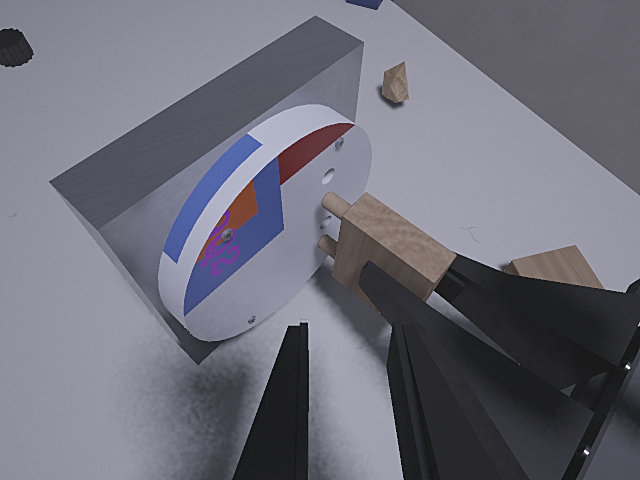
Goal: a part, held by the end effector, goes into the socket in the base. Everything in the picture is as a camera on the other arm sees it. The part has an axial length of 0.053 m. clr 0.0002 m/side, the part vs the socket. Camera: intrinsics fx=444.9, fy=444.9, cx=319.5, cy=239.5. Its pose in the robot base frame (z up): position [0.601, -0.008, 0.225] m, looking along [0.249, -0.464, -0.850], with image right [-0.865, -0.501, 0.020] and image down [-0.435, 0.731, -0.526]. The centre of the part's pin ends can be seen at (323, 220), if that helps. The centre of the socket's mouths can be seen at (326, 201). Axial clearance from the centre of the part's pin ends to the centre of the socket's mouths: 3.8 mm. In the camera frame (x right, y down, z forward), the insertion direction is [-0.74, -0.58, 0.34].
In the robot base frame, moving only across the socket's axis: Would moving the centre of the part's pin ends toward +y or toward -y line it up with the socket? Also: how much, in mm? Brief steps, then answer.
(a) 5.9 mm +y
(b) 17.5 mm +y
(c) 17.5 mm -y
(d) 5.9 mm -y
Move toward the bottom of the picture ≈ -7.4 mm, along [0.18, 0.86, -0.48]
Move further from the camera ≈ -0.9 mm, along [-0.10, -0.47, -0.88]
y: -7.4 × 0.86 + -0.9 × -0.47 = -5.9 mm
So: d

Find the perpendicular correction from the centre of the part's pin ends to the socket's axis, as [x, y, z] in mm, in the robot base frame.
[-1.3, -5.9, 4.4]

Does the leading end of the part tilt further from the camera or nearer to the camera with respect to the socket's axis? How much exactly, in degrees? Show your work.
If it were straight, the part would be seen about 69° from end-on
It's seen about 72° from end-on
Its rear end leans 72 - 69 = 3° further from the camera, so its leading end points nearer to the camera
So: Nearer, 3°

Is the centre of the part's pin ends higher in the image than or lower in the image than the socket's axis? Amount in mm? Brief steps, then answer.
Leading end at (323, 220), socket at (326, 201)
Gap along the axis ≈ 3.8 mm
Pushed straight in, it lands at (317, 215)
Its miss has a component of 17.4 px toward the bottom of the picture
Scale that way ≈ 2.36 px/mm
Offset = 17.4 / 2.36 = 7.4 mm
So: Lower, 7.4 mm

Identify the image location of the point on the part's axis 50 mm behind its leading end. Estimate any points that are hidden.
(420, 293)

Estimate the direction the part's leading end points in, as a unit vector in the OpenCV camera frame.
[-0.76, -0.58, 0.30]
